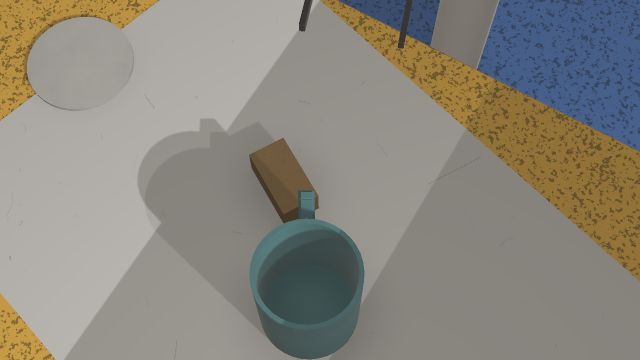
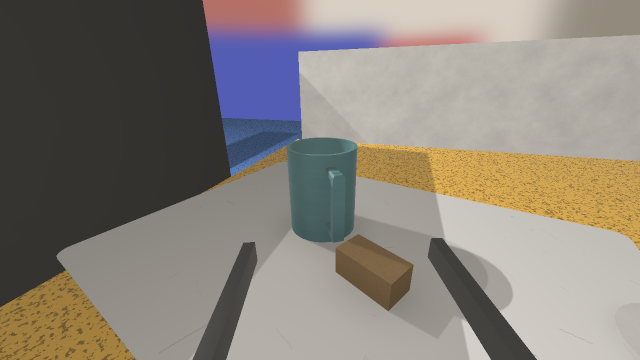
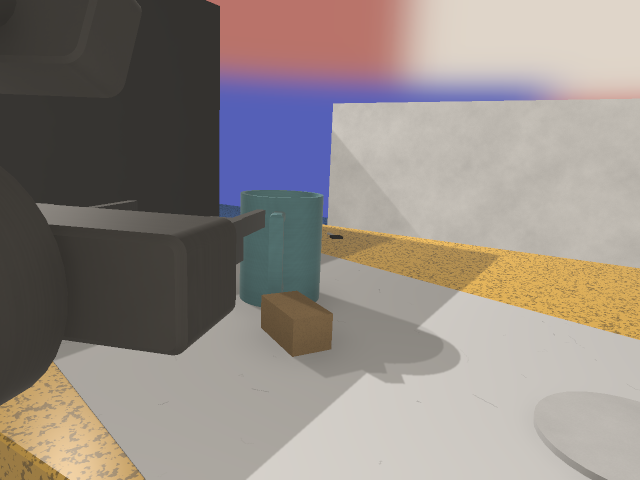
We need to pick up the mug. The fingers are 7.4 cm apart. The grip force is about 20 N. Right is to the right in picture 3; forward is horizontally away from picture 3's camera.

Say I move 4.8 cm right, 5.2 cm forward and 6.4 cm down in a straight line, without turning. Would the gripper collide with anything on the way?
No
